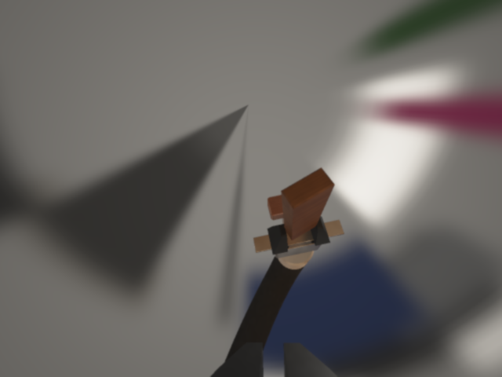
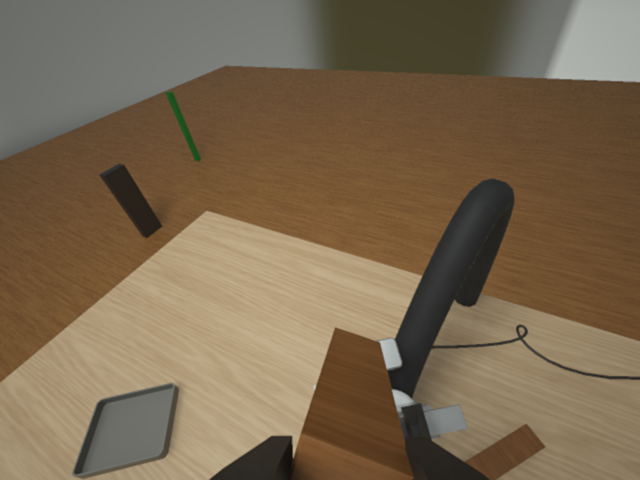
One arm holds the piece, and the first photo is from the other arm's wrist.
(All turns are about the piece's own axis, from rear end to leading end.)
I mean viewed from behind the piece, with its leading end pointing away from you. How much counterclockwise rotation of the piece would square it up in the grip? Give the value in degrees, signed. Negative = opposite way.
18.2
